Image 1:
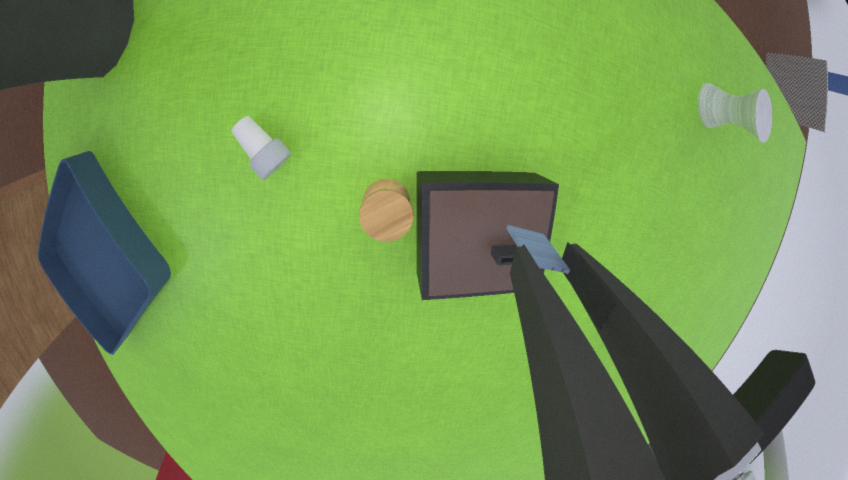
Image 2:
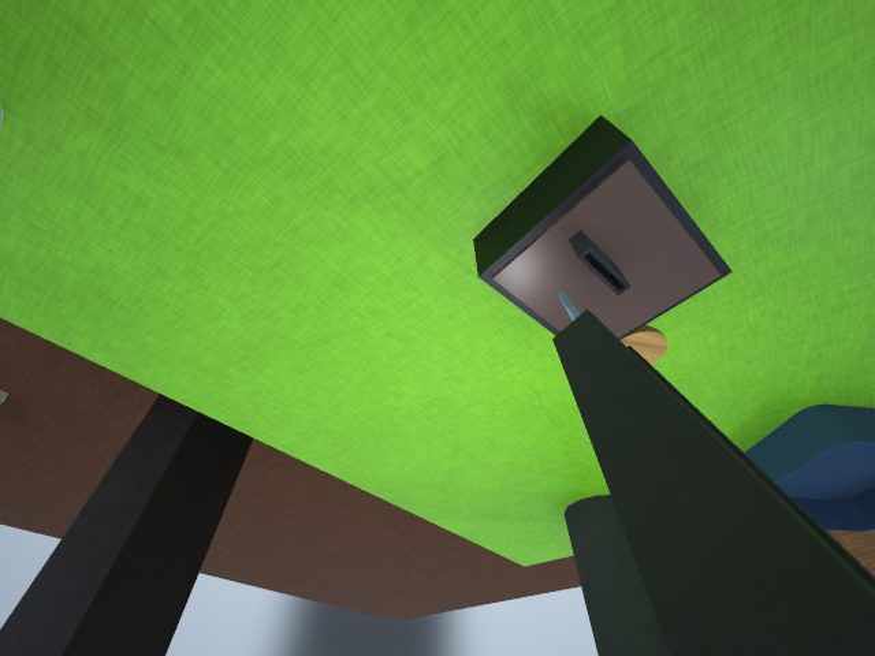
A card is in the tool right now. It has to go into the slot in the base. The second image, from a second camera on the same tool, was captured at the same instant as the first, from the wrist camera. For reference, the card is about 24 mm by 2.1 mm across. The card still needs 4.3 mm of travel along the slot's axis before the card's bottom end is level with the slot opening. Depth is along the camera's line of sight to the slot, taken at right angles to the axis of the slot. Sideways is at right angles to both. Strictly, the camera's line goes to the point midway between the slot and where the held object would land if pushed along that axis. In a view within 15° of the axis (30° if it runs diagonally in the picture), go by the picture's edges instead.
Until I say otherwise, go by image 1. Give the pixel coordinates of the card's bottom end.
(525, 230)

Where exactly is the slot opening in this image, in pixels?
(521, 259)

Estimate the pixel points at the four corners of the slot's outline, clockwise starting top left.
(501, 258), (540, 256), (539, 260), (501, 262)

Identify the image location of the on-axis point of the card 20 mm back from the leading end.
(540, 253)

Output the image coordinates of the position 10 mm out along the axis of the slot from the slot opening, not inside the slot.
(528, 267)

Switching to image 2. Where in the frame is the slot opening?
(605, 272)

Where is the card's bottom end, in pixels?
(570, 311)

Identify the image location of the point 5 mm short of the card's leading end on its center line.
(575, 318)

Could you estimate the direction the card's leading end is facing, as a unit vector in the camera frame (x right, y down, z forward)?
[-0.11, -0.57, 0.82]

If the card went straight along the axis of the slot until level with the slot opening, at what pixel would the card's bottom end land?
(567, 305)

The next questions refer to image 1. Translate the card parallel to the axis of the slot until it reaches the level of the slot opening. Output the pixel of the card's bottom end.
(522, 228)

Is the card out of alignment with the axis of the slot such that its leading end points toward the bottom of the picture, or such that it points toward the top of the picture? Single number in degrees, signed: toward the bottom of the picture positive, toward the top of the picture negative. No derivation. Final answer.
-7

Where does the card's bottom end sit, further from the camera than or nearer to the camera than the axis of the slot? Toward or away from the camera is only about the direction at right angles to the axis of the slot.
nearer

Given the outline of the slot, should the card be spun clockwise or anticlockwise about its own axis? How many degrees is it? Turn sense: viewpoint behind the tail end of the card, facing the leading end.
16° anticlockwise

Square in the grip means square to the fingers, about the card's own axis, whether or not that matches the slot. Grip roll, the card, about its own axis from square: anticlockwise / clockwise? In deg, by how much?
16° clockwise

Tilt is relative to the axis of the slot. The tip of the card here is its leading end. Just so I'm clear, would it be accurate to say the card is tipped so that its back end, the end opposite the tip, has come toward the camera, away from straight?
No
